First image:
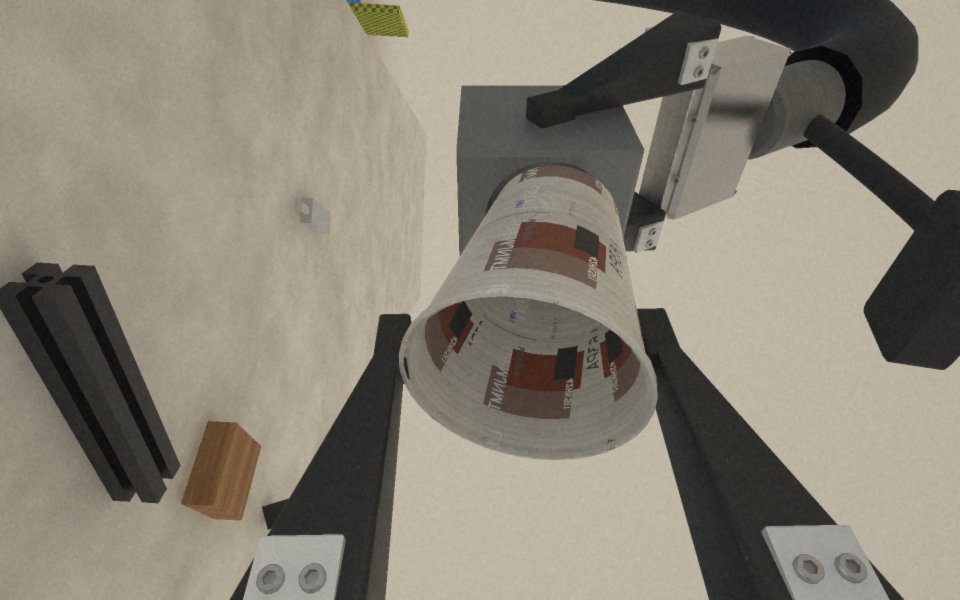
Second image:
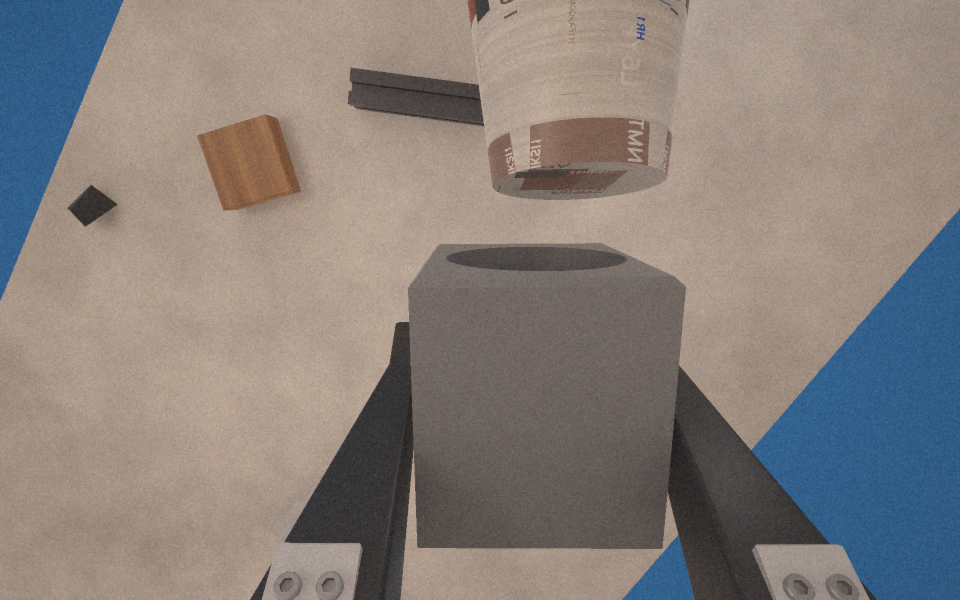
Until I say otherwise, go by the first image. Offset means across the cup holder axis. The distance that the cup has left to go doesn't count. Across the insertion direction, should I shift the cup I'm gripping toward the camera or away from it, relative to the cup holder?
I should shift it away from the camera.

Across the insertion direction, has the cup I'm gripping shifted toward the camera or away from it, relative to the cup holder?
It has shifted toward the camera.

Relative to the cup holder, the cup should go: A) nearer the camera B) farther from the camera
B

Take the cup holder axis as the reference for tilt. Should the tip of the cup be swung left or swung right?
It should be swung left.

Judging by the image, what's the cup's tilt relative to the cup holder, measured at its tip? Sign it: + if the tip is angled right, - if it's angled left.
12°

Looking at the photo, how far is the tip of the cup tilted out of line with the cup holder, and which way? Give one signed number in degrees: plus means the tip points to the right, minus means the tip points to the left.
12°

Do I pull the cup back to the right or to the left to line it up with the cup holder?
left

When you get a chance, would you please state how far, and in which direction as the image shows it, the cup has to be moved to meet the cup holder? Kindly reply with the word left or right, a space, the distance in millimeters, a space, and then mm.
left 3.1 mm
